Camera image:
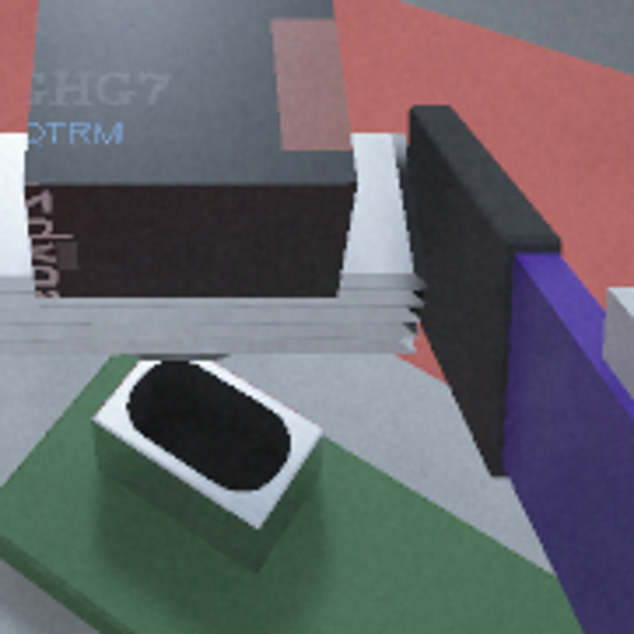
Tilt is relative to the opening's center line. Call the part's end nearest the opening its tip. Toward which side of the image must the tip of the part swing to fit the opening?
Right
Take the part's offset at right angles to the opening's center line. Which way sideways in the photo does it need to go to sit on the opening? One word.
right
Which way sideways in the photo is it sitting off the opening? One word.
left
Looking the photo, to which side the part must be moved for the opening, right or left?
Right
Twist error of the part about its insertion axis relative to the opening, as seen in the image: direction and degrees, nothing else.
counterclockwise 36°
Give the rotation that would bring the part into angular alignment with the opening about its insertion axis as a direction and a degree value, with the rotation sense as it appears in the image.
clockwise 36 deg
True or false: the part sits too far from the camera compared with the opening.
True
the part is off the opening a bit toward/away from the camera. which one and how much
away, 1.8 mm
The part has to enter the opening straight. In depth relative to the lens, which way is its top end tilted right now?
Toward the lens
